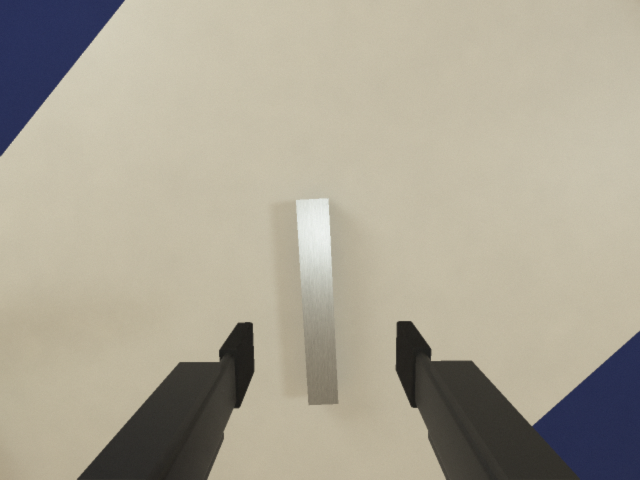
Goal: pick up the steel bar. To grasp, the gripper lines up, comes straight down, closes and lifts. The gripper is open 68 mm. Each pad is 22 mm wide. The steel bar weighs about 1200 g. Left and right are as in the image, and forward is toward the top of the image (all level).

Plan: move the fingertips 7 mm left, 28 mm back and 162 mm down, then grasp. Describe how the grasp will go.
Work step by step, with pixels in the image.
Open fingertips: (282, 300) and (352, 299)
Their height above the table: 16 mm
Way in: clear.
The fingers overlap it by 9 mm from their tips.
Width at the pads: 30 mm
Once gripped, the pads press on it head-on.
Weight: about 1200 g
Center of mass: (318, 301), 3 mm horizontally from the middle of where it's gripped
The pads can hold that.
Answer: It's held firmly, and lifts cleanly.
